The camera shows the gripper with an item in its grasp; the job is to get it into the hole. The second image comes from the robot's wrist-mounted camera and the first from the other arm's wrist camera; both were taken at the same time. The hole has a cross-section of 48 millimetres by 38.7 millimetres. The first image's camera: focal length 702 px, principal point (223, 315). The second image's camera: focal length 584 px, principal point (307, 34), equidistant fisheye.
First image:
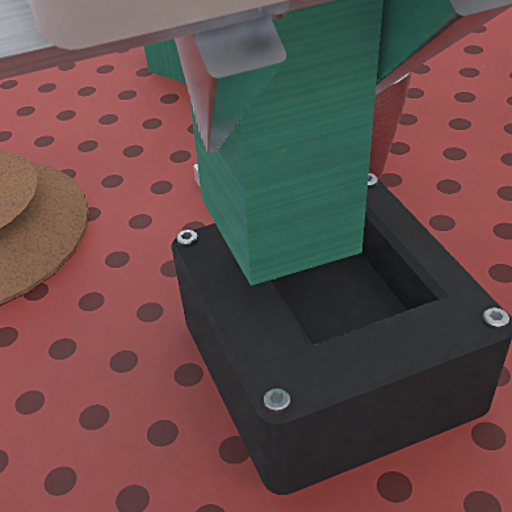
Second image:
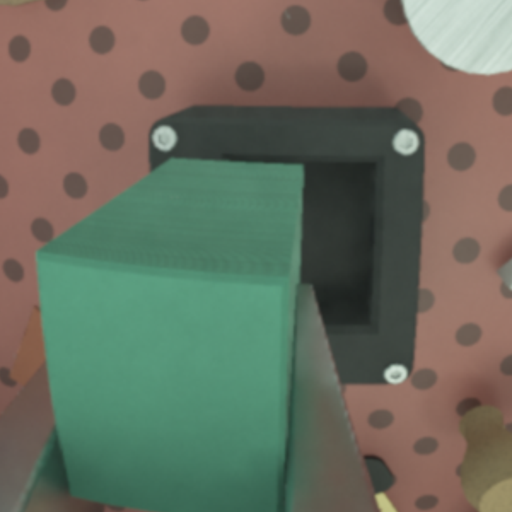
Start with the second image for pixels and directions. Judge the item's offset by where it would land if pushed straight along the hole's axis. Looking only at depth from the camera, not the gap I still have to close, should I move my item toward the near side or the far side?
Toward the far side.

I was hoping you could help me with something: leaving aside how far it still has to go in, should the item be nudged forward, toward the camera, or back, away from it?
back

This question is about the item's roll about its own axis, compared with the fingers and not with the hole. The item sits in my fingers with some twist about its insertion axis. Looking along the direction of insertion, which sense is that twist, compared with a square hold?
Clockwise

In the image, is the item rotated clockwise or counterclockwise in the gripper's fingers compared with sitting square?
clockwise

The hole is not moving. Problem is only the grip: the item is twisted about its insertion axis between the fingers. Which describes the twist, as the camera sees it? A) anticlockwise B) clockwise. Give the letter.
B

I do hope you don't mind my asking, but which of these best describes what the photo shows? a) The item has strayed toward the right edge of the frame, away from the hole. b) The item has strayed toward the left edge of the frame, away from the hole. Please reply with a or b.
b

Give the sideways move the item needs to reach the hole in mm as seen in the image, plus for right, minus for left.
+16.6 mm

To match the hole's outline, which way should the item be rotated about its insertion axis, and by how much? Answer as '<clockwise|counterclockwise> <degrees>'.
counterclockwise 2

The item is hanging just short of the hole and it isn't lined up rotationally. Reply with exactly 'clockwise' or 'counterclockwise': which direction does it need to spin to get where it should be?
counterclockwise

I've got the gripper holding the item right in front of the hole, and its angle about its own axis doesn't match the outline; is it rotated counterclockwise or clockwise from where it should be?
It's rotated 2° clockwise from where it should be.
